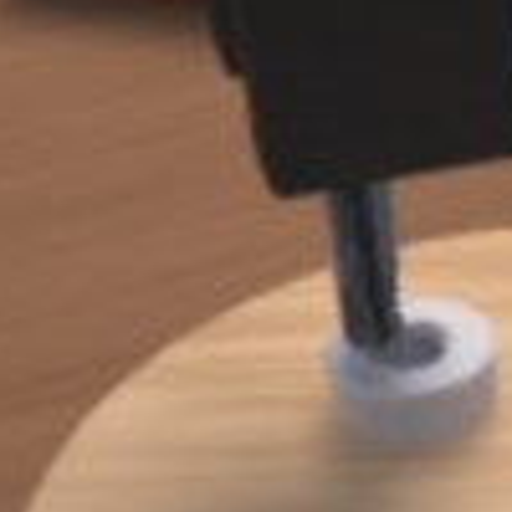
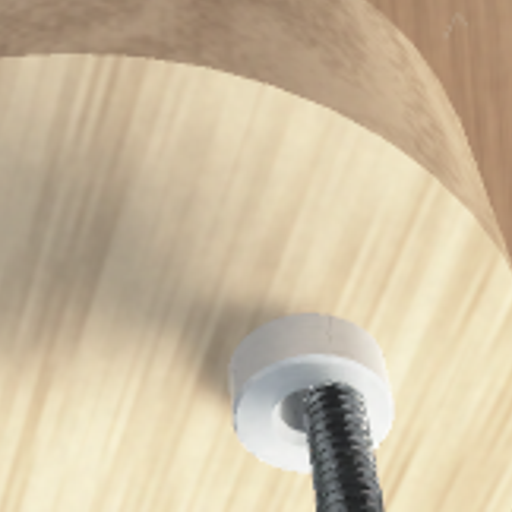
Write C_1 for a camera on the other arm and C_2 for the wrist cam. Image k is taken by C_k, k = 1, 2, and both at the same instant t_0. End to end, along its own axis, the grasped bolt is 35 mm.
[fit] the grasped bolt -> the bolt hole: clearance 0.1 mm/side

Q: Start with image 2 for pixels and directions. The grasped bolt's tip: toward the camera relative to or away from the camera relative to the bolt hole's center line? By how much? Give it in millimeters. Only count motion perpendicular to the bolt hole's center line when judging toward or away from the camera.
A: Toward, 2 mm
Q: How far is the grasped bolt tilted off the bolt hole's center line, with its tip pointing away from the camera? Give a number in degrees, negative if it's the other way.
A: 0.0
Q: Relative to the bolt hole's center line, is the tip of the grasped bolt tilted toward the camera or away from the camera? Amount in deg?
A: 0.0°
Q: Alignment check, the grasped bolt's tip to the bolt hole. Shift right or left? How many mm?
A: Left, 2 mm
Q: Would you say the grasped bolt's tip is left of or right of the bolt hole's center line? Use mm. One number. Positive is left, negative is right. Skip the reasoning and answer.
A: -2
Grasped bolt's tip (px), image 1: [374, 334]
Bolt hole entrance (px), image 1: [409, 343]
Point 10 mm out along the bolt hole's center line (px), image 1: [399, 247]
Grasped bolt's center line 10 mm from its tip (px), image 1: [362, 238]
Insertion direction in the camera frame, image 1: [0.03, 0.76, 0.65]
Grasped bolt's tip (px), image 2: [333, 402]
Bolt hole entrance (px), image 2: [313, 418]
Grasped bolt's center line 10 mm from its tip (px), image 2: [349, 504]
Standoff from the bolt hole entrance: 0 mm
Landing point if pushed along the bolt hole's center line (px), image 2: [332, 397]
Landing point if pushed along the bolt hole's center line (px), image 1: [374, 339]
